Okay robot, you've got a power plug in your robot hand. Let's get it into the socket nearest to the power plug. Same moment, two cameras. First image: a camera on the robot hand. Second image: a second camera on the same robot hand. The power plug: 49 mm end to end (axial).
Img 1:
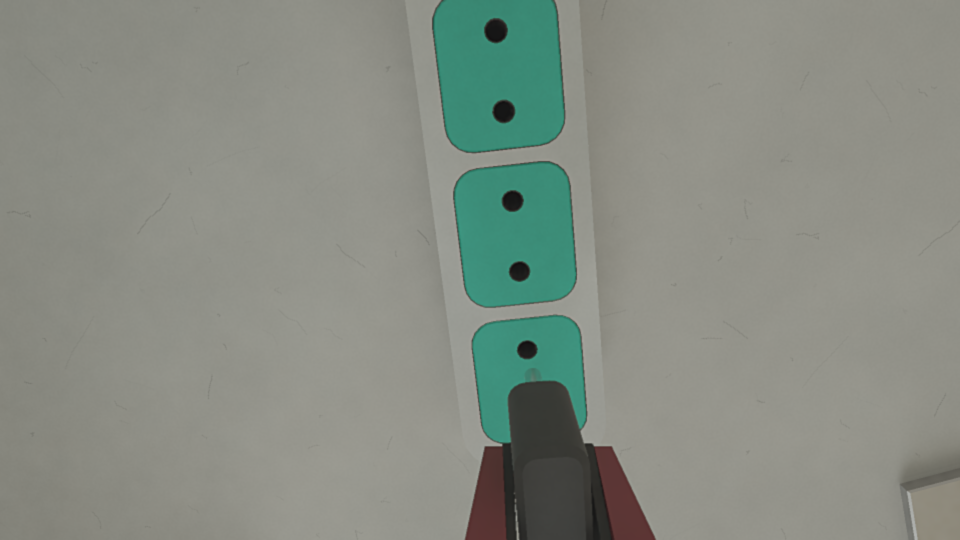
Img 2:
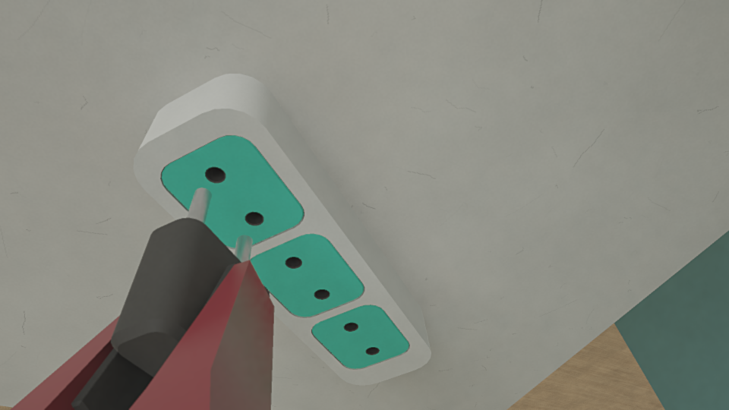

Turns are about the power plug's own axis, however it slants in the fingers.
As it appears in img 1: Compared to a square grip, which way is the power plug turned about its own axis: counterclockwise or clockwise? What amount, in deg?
5° counterclockwise
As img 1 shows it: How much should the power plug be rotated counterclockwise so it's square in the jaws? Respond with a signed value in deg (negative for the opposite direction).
-5
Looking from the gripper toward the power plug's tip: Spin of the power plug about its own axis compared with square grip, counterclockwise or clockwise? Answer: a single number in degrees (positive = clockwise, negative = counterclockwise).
-5
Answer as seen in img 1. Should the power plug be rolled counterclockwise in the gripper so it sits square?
no
